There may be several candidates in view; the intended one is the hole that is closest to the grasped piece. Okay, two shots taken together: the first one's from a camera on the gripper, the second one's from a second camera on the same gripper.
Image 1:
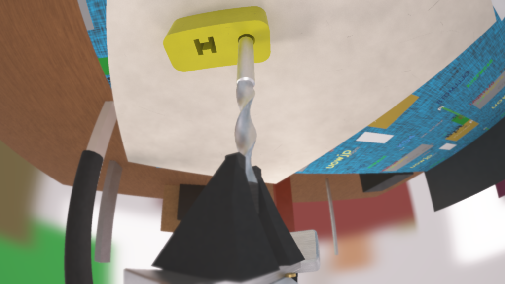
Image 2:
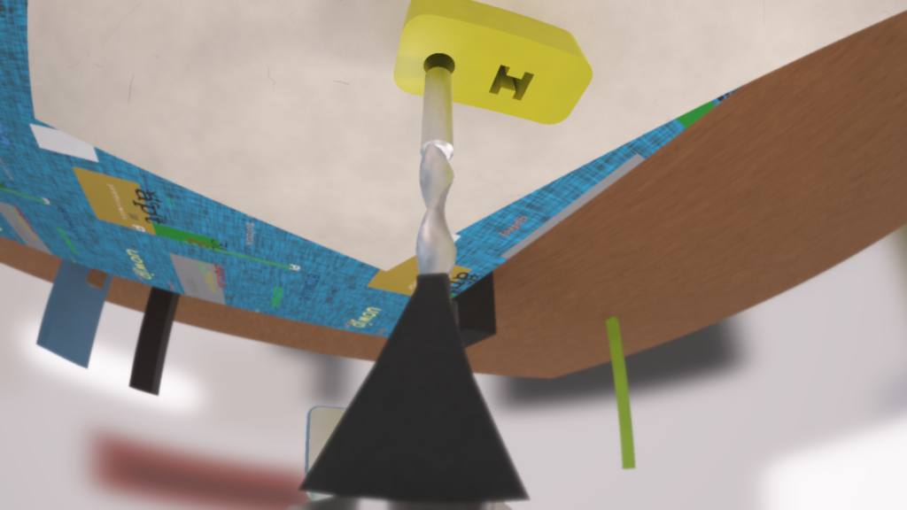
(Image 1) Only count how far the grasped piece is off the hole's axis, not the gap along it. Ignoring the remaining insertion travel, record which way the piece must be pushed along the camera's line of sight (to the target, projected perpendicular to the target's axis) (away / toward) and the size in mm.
Away, 2.0 mm
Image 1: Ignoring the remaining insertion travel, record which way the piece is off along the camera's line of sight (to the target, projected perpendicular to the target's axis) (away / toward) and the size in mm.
Toward, 2.0 mm
